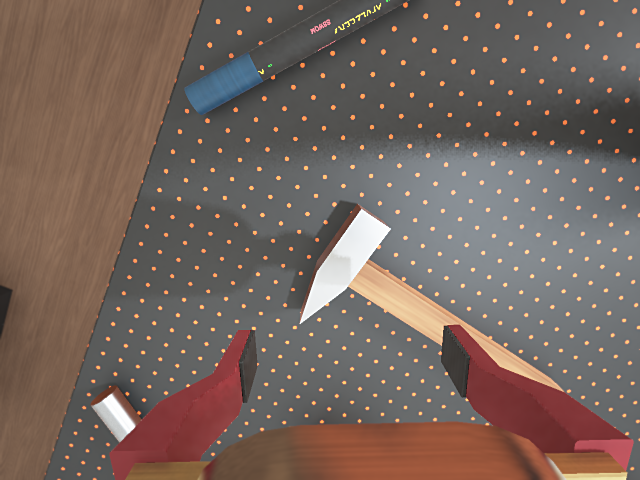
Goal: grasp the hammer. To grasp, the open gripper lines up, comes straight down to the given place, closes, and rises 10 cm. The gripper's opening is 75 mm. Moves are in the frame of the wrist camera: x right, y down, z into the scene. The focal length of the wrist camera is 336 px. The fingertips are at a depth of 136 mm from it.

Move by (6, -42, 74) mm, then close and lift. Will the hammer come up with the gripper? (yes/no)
yes

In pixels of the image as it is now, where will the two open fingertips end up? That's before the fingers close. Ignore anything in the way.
(288, 242) and (408, 239)

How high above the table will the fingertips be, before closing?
9 mm
